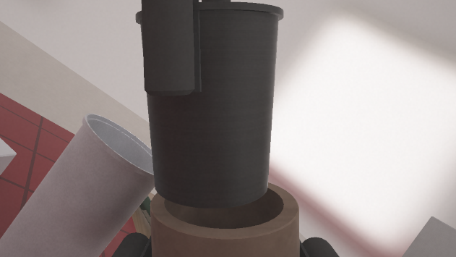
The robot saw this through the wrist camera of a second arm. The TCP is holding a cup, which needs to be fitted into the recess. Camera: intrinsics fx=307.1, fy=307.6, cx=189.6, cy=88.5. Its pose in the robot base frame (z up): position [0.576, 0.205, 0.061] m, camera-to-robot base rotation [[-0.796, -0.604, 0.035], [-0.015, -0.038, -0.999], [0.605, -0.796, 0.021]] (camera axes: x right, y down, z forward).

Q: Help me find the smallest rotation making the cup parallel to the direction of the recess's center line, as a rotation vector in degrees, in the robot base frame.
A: [2, 0, -1]
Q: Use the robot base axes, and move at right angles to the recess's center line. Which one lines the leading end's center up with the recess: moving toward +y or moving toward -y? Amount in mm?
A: 1.4 mm -y
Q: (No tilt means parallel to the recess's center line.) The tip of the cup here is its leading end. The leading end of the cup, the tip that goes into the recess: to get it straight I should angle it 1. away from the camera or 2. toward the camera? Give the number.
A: 2
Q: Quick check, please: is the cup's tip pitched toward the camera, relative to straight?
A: No
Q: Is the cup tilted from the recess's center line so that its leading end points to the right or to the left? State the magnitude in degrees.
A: 1° left
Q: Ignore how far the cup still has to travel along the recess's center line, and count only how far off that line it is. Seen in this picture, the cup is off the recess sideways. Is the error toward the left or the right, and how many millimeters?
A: Toward the left, 4.3 mm
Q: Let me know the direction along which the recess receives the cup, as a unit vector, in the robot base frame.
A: [-0.62, -0.09, -0.78]
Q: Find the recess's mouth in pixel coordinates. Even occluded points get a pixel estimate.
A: (222, 199)
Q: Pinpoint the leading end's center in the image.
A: (210, 182)
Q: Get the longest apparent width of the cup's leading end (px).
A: 113
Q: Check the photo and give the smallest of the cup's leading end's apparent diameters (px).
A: 45
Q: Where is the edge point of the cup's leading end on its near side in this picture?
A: (209, 208)
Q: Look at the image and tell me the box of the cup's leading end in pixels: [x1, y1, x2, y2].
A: [154, 163, 267, 208]
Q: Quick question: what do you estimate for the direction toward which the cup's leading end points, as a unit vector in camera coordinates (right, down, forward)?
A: [0.02, 1.00, 0.09]
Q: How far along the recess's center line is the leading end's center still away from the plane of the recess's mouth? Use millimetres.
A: 7.0 mm
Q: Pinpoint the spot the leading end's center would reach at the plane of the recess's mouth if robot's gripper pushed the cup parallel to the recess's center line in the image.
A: (210, 200)
